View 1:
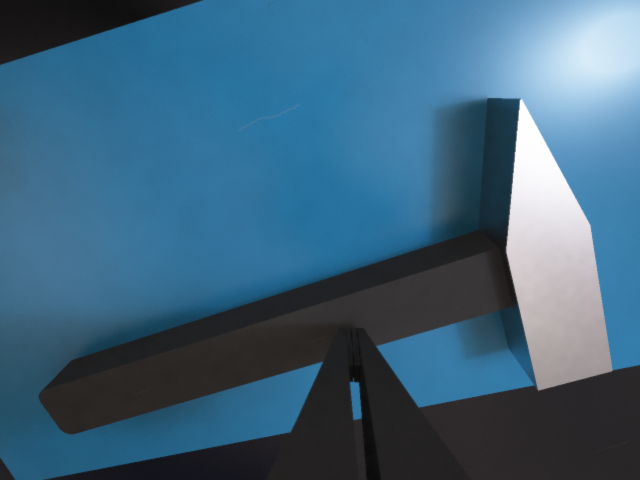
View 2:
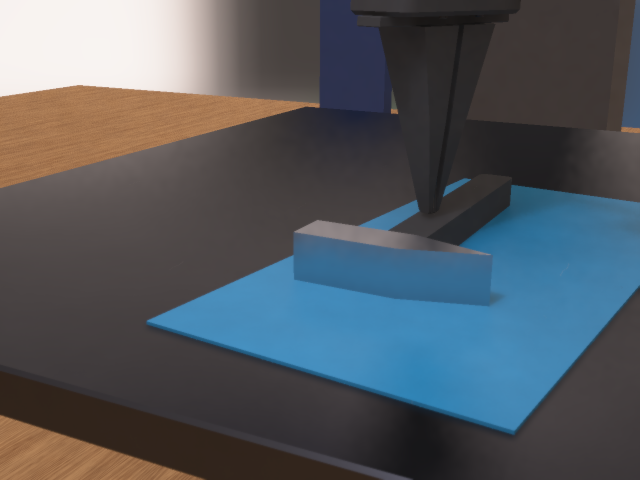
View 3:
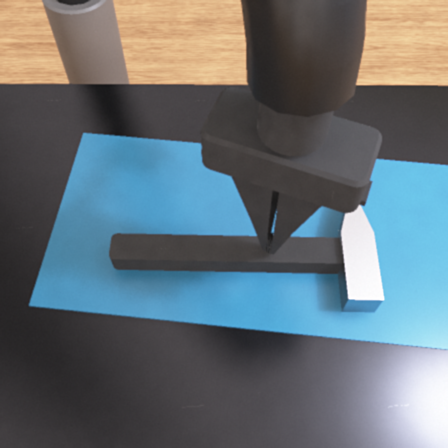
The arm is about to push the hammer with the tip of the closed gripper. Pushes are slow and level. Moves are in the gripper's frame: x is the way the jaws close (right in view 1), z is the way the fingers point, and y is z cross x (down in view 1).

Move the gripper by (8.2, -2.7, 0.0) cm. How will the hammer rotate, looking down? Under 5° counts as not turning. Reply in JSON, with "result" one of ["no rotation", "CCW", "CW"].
{"result": "no rotation"}

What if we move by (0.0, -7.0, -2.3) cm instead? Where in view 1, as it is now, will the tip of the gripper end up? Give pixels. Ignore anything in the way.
(361, 178)
